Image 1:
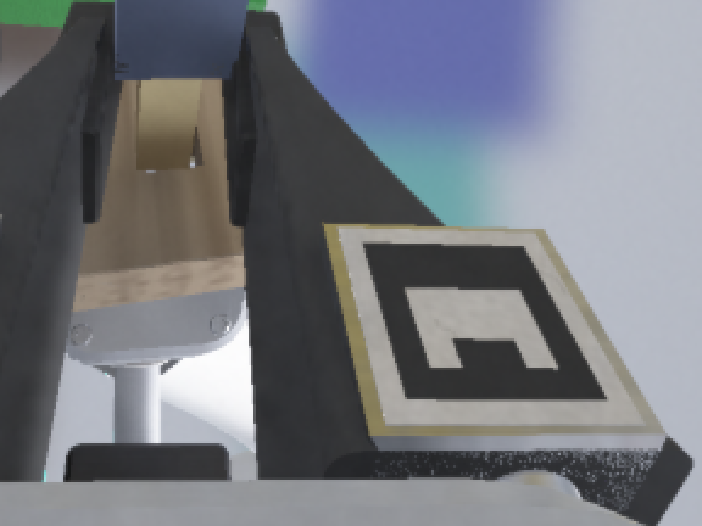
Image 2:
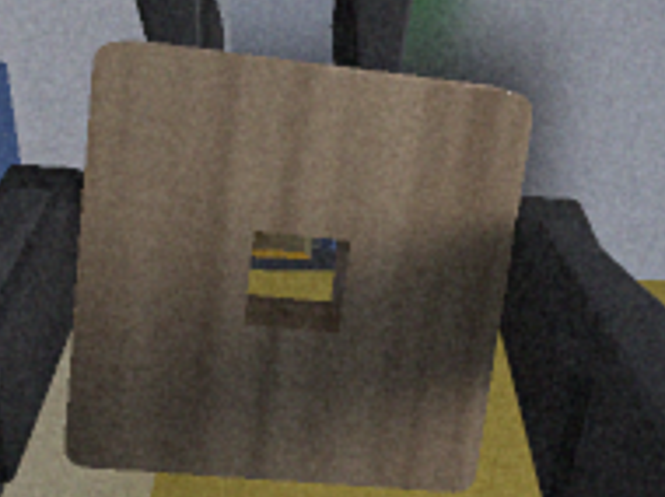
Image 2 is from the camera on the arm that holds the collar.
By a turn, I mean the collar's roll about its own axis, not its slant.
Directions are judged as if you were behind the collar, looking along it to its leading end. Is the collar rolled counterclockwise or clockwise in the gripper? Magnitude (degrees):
clockwise, 3.3°
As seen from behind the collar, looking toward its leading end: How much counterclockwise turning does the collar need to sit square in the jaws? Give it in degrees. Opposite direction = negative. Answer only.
3.3
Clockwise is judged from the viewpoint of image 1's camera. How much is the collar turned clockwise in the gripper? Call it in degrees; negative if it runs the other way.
-3.3
